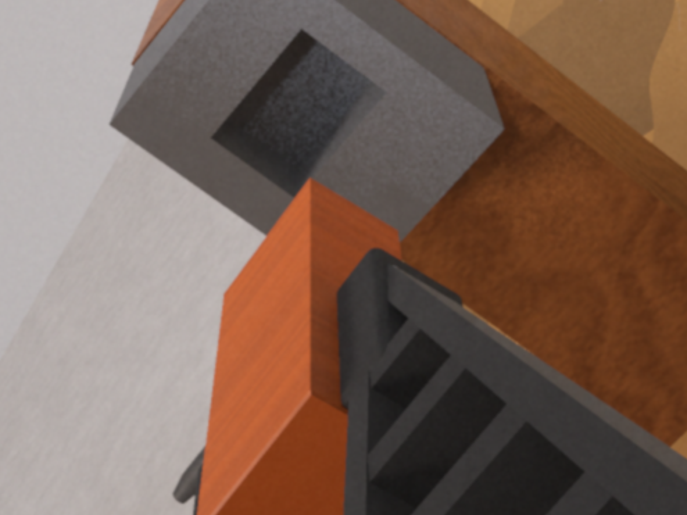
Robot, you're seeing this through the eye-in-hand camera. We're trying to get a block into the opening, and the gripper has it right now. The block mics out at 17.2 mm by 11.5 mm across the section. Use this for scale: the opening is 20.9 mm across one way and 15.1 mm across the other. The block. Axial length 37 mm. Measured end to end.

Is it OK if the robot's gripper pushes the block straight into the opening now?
Not yet. Twist the block 5° clockwise, as seen from its rear end. Shift the block 2.2 mm left. Then guide it straight in.
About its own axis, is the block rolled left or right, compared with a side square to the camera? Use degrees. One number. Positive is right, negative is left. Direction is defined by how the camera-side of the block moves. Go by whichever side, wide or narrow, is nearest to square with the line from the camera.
34
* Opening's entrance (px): (297, 115)
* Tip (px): (309, 261)
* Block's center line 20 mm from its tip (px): (309, 370)
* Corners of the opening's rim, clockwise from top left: (301, 28), (387, 92), (294, 198), (210, 137)
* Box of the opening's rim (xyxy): [210, 28, 387, 198]
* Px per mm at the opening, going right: 7.1
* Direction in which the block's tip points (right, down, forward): [0.01, -0.34, 0.94]
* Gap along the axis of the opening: 39.7 mm
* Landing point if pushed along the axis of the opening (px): (313, 119)
